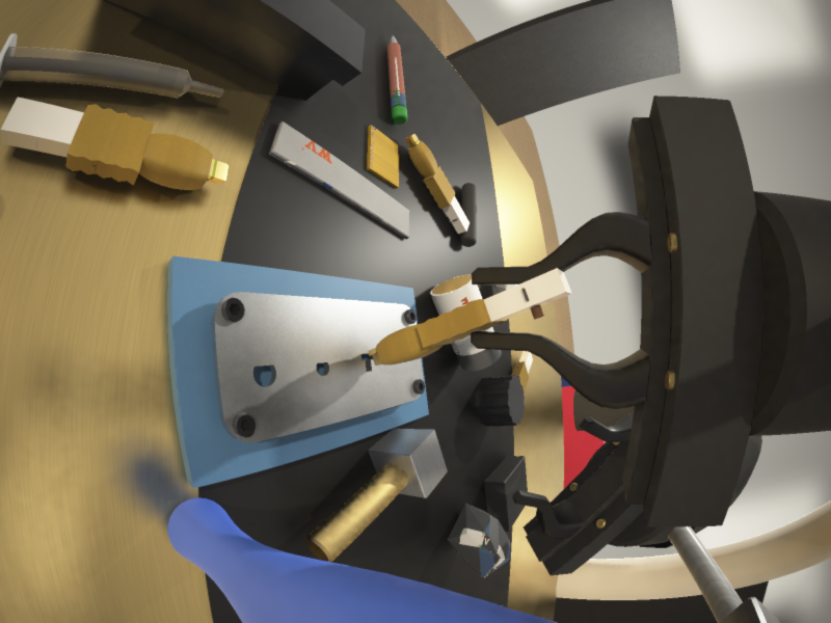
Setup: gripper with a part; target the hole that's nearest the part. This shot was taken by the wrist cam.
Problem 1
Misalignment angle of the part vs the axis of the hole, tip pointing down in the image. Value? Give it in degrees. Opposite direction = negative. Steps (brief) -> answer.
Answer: Tip at (374, 358)
50 mm back along its center line: (492, 311)
If it were straight, that would be at (500, 341)
The difference has a component of 31.4 px up in the image
At about 3.33 px/mm, that's 31.4 / 3.33 = 9.4 mm
Its rear end leans asin(9.4 / 50) = 11° that way, so its tip points down in the image
So: +11

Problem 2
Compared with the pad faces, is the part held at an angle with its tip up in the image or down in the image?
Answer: down

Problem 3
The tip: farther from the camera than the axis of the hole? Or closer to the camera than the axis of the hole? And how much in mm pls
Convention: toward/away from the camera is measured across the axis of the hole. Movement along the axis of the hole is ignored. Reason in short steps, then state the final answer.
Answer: Tip at (374, 358), hole at (368, 362)
Gap along the axis ≈ 1.6 mm
Pushed straight in, it lands at (371, 358)
Its miss has a component of 3.9 px farther from the camera
Scale that way ≈ 1.79 px/mm
Offset = 3.9 / 1.79 = 2.2 mm
So: 2.2 mm farther

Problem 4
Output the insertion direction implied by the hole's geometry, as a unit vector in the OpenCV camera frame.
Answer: [-0.81, 0.16, 0.56]
